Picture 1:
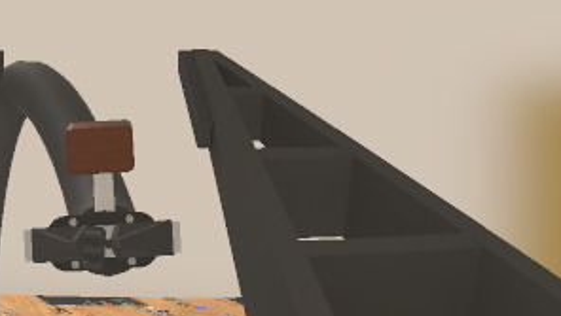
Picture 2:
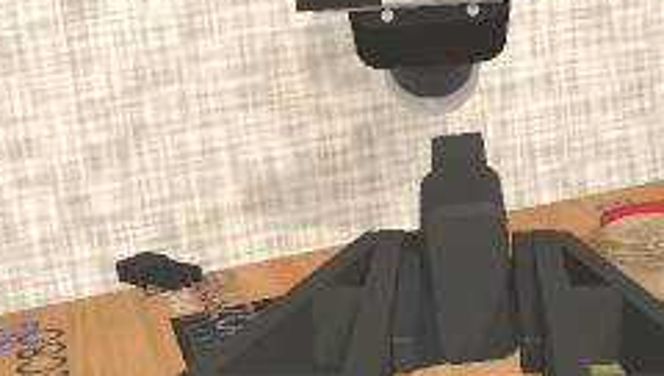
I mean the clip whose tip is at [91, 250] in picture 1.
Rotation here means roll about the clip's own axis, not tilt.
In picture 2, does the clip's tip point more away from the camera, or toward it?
Away
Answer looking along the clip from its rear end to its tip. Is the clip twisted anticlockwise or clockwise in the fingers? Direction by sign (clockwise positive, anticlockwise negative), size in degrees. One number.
-6
